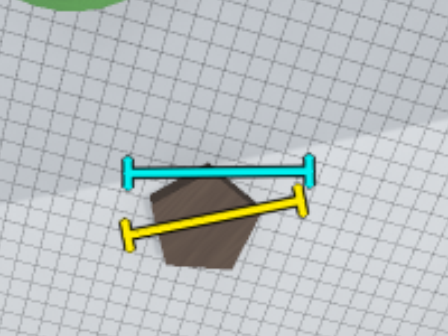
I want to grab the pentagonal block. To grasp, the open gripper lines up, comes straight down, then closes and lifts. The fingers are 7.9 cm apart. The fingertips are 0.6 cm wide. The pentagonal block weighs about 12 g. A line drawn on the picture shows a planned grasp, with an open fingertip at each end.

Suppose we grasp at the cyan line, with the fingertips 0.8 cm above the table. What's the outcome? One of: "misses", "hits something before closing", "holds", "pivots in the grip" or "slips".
slips
